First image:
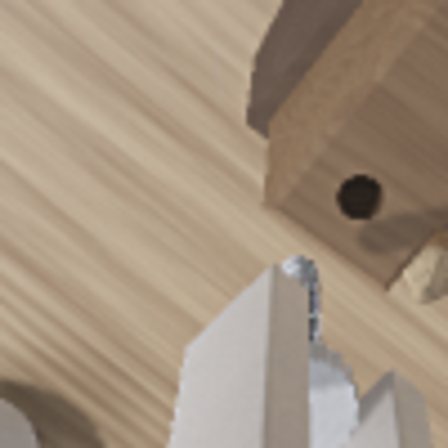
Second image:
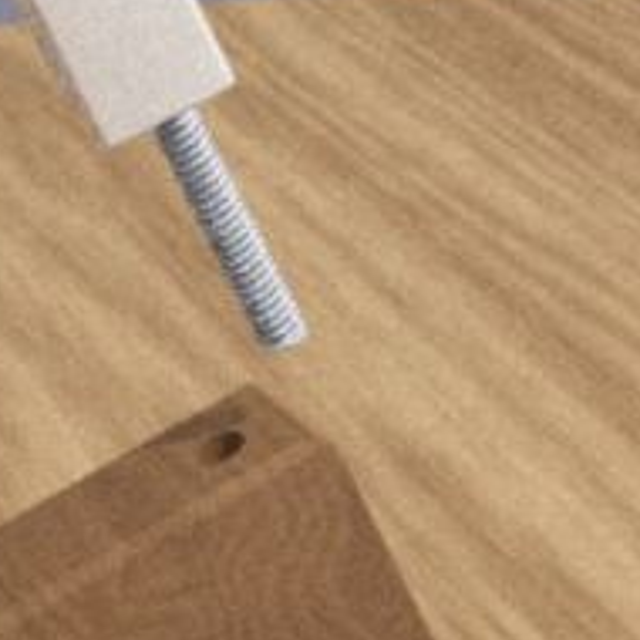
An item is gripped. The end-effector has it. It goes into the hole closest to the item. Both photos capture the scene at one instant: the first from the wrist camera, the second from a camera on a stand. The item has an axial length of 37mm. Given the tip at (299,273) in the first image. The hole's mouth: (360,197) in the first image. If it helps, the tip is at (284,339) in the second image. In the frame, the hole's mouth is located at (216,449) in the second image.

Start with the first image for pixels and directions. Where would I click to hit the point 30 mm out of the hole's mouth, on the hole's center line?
(370,287)
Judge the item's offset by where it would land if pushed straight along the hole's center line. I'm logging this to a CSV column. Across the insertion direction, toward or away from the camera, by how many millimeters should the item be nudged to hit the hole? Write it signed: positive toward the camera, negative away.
7.0
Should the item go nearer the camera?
Yes
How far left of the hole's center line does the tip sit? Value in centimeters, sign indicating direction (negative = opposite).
0.82
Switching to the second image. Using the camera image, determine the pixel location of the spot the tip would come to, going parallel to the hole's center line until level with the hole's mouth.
(315,401)
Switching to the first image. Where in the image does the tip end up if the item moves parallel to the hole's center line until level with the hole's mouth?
(299,251)
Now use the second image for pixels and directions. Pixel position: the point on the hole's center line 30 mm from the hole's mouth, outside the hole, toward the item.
(86,194)
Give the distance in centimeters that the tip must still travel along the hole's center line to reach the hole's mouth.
0.73 cm
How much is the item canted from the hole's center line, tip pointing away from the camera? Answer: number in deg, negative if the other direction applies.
0
